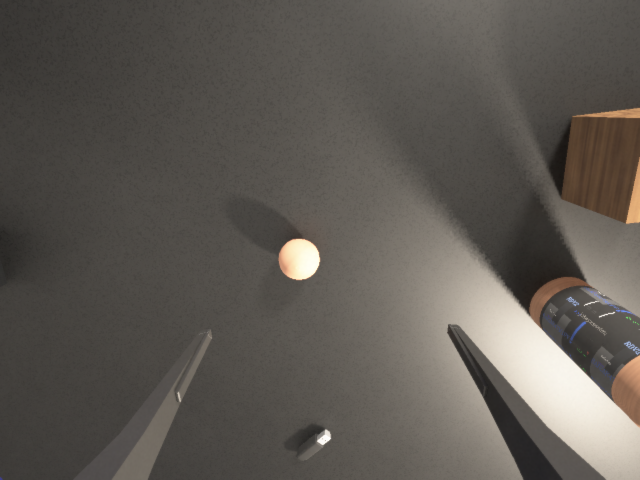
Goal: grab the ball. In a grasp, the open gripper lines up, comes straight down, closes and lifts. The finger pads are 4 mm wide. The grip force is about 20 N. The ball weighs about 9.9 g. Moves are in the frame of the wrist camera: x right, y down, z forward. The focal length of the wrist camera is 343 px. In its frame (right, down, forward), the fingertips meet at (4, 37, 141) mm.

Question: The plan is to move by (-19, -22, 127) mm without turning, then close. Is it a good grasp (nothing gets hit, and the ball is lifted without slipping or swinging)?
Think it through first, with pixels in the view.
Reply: Open fingertips: (238, 260) and (362, 257)
Their height above the table: 14 mm
Way in: clear.
The fingers overlap it by 17 mm from their tips.
Width at the pads: 31 mm
Once gripped, the pads press on it head-on.
Weight: about 9.9 g
Center of mass: (299, 259), 1 mm horizontally from the middle of where it's gripped
The pads can hold that.
Answer: Yes
